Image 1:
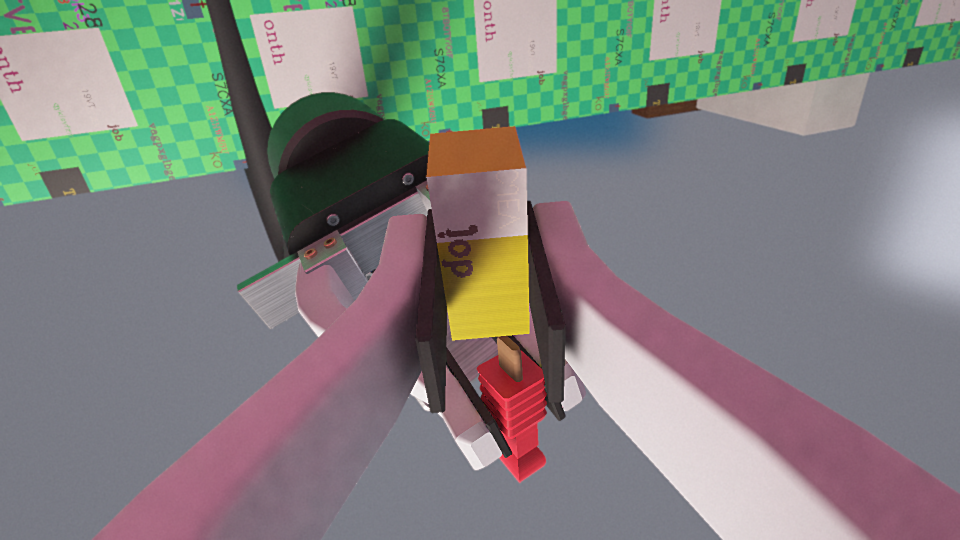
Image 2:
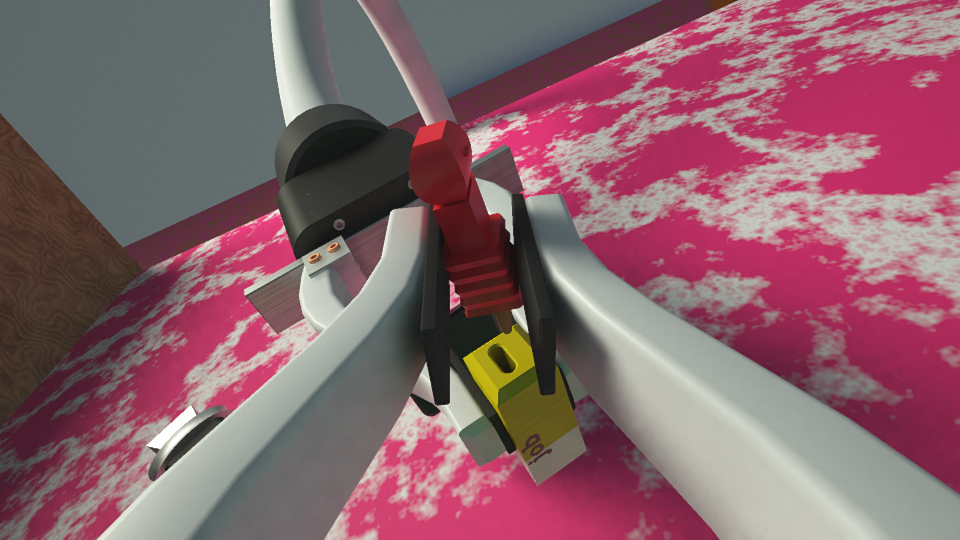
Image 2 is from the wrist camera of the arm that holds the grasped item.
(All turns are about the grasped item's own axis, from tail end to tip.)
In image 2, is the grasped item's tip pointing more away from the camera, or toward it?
away
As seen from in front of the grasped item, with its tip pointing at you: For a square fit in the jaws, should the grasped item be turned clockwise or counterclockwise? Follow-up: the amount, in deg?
7° clockwise
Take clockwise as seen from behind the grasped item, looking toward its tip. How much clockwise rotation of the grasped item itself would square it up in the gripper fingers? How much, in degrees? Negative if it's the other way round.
-7
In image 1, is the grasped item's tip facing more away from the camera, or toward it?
toward
